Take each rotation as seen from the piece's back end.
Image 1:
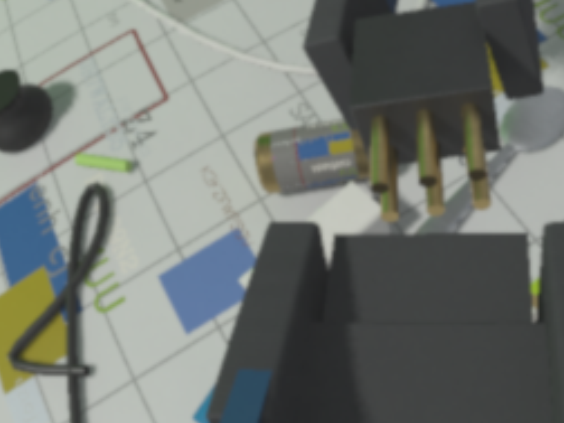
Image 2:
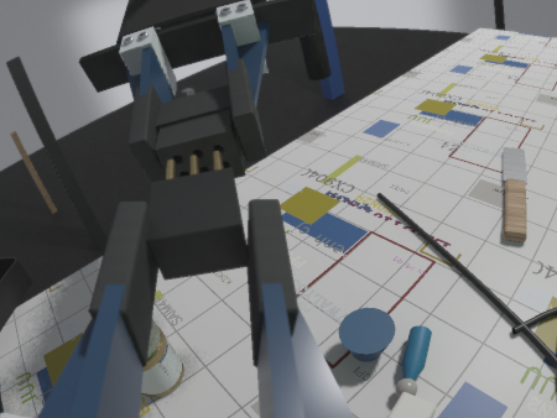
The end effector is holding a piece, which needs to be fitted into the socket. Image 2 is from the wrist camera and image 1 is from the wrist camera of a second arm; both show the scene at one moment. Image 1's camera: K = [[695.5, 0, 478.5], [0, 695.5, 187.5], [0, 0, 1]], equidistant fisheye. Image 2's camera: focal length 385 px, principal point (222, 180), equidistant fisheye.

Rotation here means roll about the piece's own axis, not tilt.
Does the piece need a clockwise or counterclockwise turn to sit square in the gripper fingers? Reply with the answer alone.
Clockwise

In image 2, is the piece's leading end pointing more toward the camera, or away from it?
Away

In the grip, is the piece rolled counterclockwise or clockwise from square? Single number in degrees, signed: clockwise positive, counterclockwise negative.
-8.4
